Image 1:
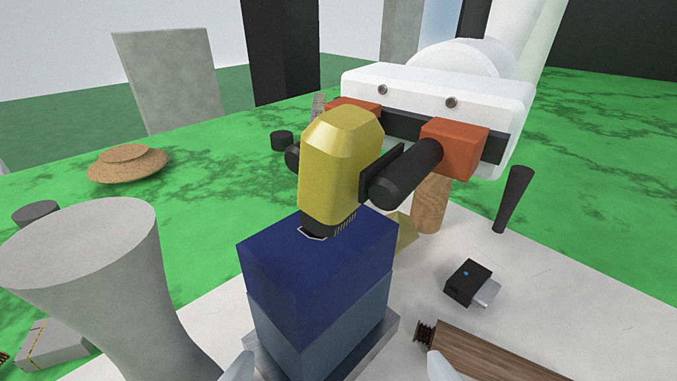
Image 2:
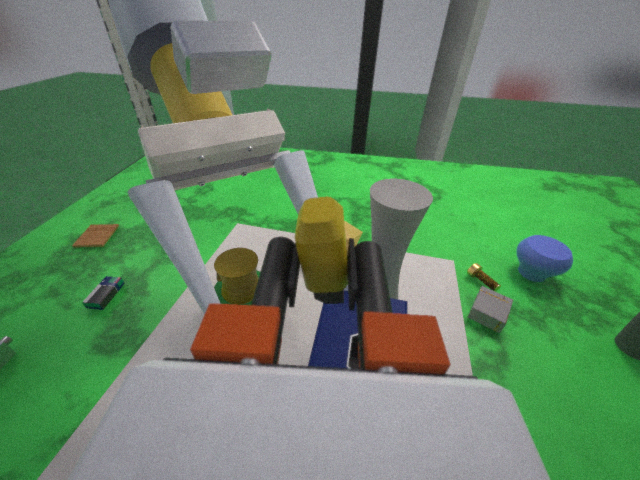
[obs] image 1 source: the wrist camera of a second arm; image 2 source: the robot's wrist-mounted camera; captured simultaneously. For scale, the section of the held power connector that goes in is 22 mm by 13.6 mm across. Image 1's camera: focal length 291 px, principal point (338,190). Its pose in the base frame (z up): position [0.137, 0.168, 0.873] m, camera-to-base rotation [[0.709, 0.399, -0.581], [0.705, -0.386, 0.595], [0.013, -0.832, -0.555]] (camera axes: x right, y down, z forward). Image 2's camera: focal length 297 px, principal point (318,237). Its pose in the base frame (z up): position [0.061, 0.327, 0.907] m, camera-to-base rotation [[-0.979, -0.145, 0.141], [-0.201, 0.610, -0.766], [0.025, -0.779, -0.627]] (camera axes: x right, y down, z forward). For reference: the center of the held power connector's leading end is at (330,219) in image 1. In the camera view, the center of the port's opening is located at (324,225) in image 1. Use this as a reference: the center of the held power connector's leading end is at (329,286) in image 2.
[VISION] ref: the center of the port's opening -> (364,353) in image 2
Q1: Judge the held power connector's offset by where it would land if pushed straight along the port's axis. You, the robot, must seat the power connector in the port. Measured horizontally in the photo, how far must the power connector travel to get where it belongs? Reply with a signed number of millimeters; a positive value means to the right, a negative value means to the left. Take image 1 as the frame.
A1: -3.0 mm
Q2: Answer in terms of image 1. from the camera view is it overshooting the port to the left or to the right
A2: to the right
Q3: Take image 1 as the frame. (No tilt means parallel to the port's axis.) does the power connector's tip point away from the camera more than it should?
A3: yes
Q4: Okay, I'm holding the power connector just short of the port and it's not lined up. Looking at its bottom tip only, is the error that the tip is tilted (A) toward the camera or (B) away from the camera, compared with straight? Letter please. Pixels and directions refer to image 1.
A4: B
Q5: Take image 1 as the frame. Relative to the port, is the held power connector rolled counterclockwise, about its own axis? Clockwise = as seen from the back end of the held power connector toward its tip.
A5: yes
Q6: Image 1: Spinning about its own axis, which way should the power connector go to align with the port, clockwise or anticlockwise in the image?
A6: It should go clockwise.
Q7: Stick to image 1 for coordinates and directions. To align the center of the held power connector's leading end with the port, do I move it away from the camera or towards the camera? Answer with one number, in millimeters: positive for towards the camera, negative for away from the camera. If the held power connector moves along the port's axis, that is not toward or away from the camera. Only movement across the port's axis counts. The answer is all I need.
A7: -26.5
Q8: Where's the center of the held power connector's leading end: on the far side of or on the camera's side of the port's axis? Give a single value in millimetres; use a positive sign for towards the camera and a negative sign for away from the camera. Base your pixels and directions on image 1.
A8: 26.5
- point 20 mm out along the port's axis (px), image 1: (323,193)
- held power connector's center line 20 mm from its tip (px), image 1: (337,179)
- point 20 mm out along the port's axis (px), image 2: (370,329)
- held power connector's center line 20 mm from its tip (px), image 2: (324,255)
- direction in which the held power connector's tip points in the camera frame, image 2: [0.12, 0.78, 0.62]
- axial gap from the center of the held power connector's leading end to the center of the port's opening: 25.9 mm
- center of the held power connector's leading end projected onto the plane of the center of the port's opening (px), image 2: (327,318)
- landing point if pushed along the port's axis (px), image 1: (330,264)
